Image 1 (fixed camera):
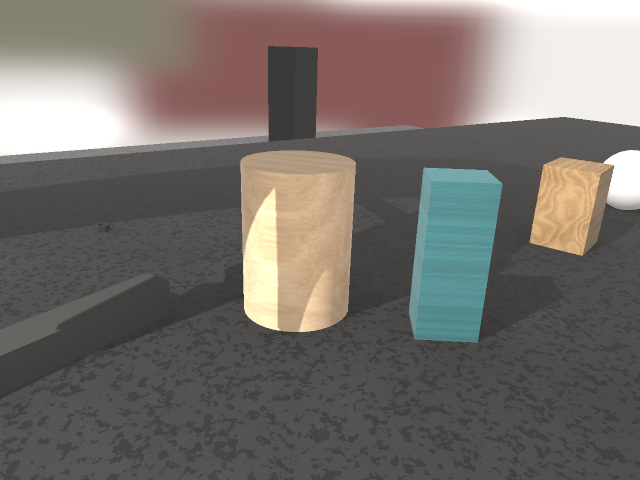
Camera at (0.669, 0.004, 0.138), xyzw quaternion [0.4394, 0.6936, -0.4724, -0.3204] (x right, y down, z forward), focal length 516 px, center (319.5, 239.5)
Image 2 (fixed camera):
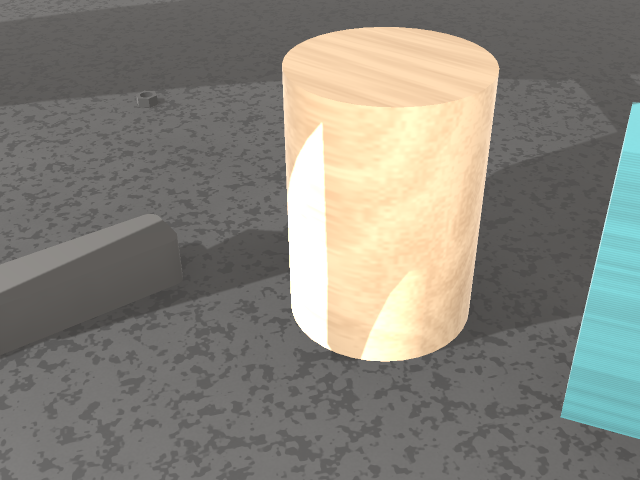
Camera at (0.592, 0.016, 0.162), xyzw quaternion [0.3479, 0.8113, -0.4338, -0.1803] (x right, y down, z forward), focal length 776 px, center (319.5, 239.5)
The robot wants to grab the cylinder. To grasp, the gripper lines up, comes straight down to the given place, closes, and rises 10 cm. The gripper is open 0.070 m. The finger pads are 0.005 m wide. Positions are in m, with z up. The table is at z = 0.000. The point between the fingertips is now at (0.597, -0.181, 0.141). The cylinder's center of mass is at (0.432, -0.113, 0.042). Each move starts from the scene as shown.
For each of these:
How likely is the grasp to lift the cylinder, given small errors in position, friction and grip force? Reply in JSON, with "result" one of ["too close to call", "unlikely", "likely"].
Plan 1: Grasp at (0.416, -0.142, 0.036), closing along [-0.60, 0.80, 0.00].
{"result": "unlikely"}
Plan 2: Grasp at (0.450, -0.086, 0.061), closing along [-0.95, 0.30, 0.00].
{"result": "unlikely"}
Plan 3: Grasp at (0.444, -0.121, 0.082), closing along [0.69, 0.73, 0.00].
{"result": "too close to call"}
